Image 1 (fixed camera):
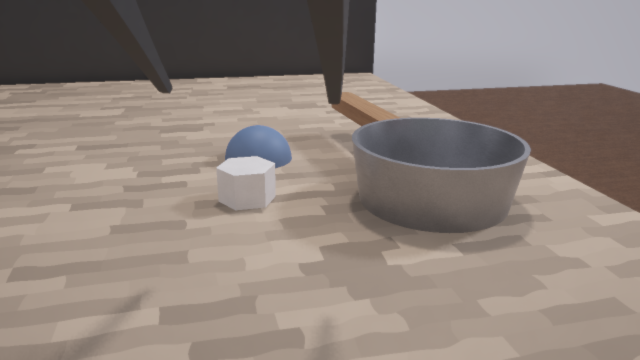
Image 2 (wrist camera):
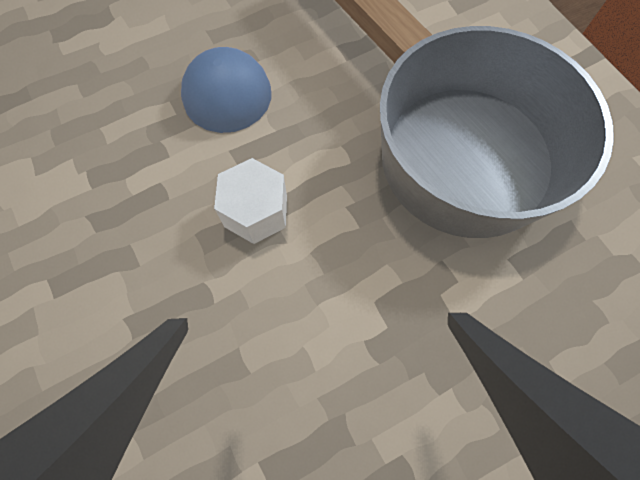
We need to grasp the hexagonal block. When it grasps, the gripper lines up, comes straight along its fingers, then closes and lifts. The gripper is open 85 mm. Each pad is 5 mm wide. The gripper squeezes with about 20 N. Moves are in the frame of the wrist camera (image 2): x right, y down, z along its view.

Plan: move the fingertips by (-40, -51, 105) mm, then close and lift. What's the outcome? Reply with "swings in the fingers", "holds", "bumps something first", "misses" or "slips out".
holds

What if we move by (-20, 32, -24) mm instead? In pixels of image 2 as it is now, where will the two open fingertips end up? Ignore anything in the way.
(85, 460) and (399, 453)

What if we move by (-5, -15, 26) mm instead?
(195, 270) and (415, 266)

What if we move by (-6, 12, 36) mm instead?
(201, 335) and (407, 331)

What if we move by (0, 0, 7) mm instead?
(193, 319) and (441, 314)

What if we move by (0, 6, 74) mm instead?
(233, 305) and (403, 302)

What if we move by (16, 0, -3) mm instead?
(234, 325) and (500, 320)

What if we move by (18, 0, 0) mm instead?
(241, 325) and (501, 319)

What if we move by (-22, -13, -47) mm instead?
(18, 308) and (409, 299)
